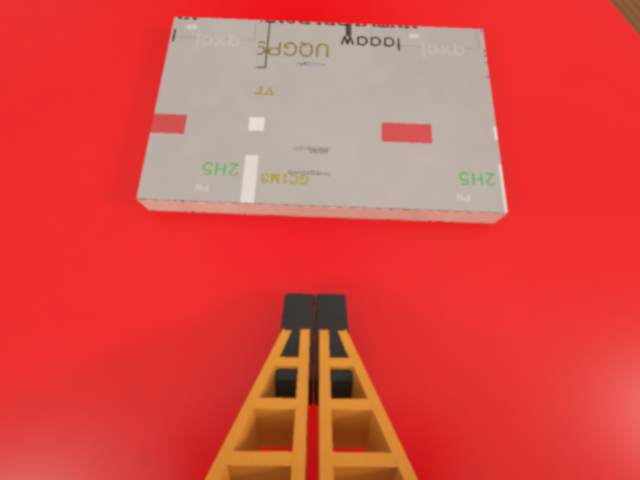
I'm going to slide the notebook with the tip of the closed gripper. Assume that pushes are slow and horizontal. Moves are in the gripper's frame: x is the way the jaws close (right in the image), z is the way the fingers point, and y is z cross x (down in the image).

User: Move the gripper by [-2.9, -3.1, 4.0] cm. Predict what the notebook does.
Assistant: It slides, and turns clockwise by about 15° (seen from above).
